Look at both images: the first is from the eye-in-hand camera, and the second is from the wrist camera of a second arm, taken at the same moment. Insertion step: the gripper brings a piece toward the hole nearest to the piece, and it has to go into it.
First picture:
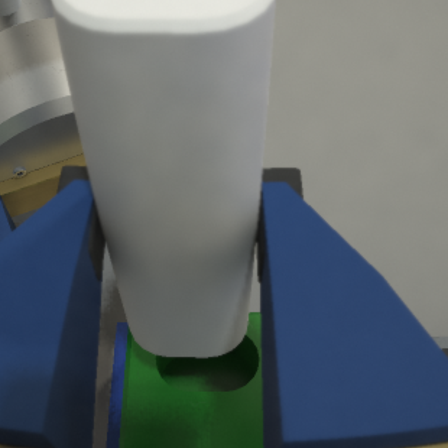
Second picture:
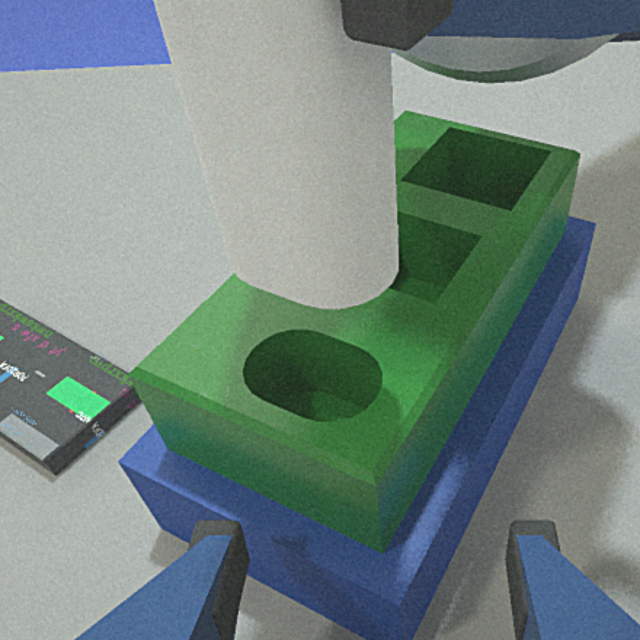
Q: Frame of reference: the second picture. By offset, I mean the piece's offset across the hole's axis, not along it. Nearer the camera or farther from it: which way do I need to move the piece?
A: Farther from it.
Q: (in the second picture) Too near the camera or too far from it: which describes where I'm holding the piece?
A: Too near the camera.
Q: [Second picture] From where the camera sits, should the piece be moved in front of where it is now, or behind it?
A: behind
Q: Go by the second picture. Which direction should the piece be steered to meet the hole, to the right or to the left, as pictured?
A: It should be steered to the left.
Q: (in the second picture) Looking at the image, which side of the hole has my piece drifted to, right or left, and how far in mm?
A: Right, 4.0 mm
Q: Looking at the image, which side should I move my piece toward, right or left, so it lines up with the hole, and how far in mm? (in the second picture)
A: Left, 4.0 mm
